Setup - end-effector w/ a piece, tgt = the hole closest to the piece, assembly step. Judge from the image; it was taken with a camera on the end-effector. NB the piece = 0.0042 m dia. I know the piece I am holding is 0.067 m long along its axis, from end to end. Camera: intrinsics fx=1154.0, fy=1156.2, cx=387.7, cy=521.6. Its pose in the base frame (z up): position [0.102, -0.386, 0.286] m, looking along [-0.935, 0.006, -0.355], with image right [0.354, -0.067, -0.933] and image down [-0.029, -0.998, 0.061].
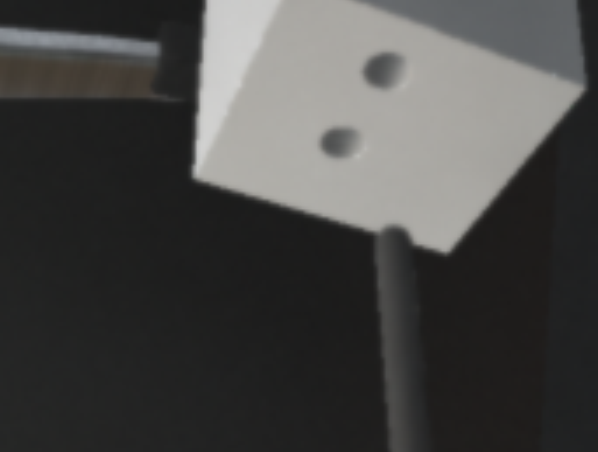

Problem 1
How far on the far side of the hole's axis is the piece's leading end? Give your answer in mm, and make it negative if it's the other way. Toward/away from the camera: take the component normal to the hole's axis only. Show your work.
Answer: Leading end at (392, 229), hole at (387, 72)
Gap along the axis ≈ 19.3 mm
Pushed straight in, it lands at (390, 97)
Its miss has a component of 25.6 px away from the camera
Scale that way ≈ 6.48 px/mm
Offset = 25.6 / 6.48 = 4.0 mm
Answer: 4.0
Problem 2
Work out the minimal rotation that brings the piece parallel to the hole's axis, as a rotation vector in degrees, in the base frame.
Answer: [-2, -1, -3]
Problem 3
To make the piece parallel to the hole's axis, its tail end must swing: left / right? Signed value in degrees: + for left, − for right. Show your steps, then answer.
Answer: Leading end at (392, 229)
20 mm back along its center line: (405, 380)
If it were straight, that would be at (396, 384)
The difference has a component of 9.6 px right
At about 9.6 px/mm, that's 9.6 / 9.6 = 1.0 mm
Its tail end leans asin(1.0 / 20) = 3° that way, so its leading end points left
Answer: 3
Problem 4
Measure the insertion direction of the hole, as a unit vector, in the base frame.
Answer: [-0.36, 0.91, -0.19]
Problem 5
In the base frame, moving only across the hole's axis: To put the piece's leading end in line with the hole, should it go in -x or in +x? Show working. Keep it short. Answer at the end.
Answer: Move right ≈ -0.2 mm, along [0.36, -0.05, -0.93]
Move away from the camera ≈ -3.9 mm, along [-0.86, -0.41, -0.31]
x: -0.2 × 0.36 + -3.9 × -0.86 = 3.3 mm
Answer: +x
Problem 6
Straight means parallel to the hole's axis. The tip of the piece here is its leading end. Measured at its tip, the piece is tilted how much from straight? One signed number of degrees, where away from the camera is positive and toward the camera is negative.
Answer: +2°
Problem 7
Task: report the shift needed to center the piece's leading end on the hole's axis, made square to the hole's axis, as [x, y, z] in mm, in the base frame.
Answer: [3.3, 1.6, 1.4]
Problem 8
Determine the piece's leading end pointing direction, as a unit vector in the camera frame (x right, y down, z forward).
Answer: [-0.06, -0.90, 0.44]
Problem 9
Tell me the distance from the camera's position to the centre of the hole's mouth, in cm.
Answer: 14.3 cm
